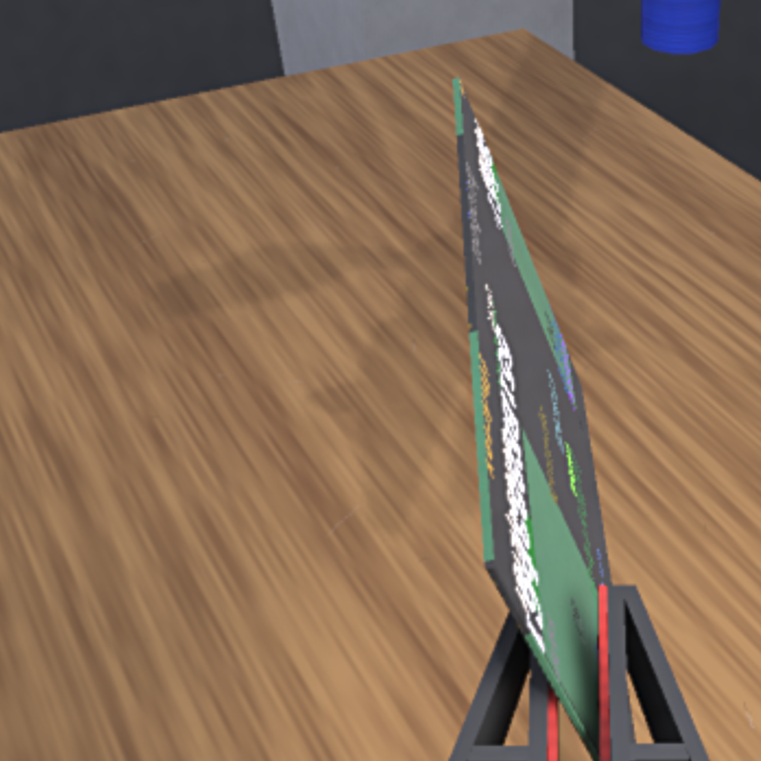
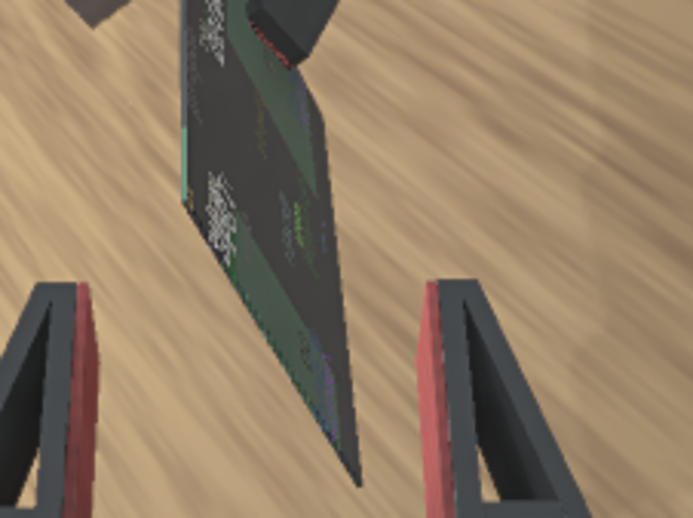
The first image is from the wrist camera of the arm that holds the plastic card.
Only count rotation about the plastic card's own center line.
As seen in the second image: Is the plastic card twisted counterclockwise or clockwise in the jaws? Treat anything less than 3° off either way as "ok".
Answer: Clockwise

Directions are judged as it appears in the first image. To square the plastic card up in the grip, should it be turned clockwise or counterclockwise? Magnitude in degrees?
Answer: 17° clockwise

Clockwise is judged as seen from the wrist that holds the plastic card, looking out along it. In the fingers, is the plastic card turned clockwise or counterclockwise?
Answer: Counterclockwise

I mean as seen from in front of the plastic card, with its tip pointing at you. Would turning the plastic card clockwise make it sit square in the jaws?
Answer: No
